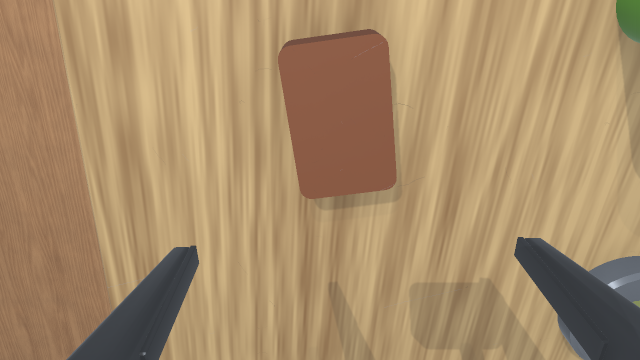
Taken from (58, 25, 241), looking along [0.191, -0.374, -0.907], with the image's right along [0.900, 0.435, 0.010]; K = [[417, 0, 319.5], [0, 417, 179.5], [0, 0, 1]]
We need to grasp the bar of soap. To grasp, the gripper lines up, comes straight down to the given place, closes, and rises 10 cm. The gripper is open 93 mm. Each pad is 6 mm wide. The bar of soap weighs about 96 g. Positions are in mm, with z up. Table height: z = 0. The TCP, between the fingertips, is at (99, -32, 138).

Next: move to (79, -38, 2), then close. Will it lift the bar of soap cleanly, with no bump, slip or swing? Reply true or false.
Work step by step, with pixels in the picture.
Open fingertips: (222, 113) and (380, 109)
Their height above the table: 2 mm
Way in: a finger hits the bar of soap at (388, 125).
Answer: false
